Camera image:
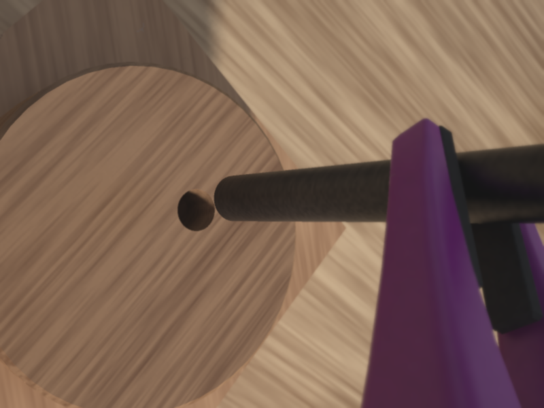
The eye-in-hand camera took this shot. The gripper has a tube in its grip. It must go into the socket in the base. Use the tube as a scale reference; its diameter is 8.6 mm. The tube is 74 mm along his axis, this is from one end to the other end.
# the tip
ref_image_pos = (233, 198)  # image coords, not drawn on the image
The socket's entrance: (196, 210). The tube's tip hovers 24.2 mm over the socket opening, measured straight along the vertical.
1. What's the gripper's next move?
Move the tube 2 mm toward the bottom of the picture and 5 mm to the far side. Then push it straight in.
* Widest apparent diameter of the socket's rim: 42 px
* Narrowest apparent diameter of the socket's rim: 37 px
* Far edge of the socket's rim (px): (214, 209)
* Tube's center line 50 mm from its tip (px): (440, 188)
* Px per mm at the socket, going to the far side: 4.0
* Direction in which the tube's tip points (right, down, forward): [-0.57, 0.02, 0.82]
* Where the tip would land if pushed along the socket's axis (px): (176, 201)
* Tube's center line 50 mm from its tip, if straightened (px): (440, 188)
